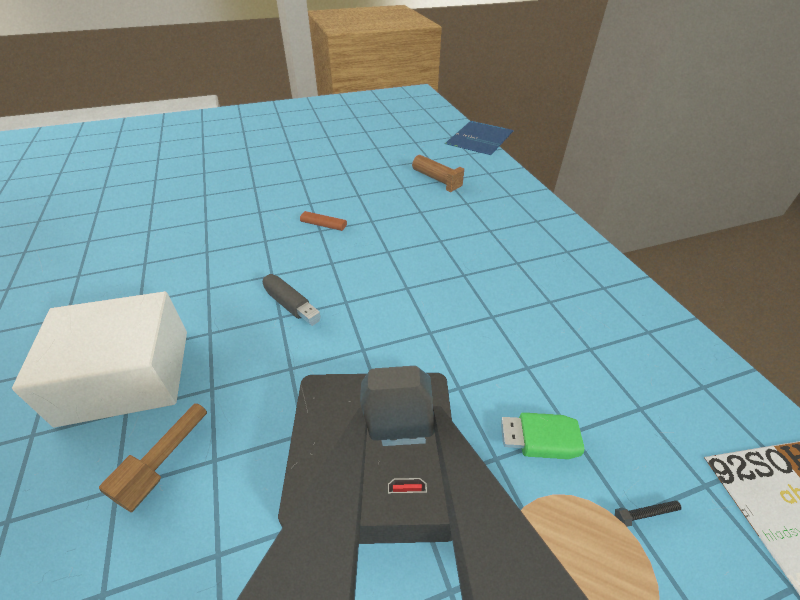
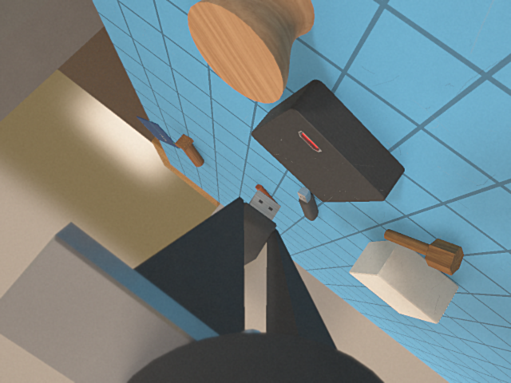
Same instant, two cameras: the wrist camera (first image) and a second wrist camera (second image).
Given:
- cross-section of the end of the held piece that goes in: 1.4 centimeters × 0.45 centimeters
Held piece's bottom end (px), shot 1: x=404, y=438
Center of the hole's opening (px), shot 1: x=407, y=485
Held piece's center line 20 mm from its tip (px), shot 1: x=398, y=405
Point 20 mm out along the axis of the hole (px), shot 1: x=408, y=462
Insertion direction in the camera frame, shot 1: [-0.01, 0.72, 0.70]
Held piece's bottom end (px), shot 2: x=268, y=198
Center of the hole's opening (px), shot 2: x=309, y=141
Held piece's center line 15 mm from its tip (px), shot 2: x=252, y=223
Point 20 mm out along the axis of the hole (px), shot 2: x=286, y=170
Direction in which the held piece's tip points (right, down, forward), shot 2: [0.54, -0.82, 0.21]
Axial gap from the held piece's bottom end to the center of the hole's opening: 3.68 cm
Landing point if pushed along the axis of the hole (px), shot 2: x=311, y=144
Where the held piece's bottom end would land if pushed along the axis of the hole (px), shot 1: x=402, y=485

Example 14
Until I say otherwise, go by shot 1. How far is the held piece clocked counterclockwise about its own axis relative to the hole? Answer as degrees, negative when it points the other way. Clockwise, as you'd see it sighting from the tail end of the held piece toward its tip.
0

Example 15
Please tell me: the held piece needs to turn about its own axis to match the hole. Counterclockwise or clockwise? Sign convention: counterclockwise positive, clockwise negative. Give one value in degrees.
0

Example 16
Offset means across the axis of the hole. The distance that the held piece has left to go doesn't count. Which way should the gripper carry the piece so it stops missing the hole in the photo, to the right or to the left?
It should carry it to the right.

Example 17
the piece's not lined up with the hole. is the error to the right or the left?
to the left

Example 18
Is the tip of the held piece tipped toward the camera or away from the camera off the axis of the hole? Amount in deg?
0 degrees

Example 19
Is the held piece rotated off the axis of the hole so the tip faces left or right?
Right
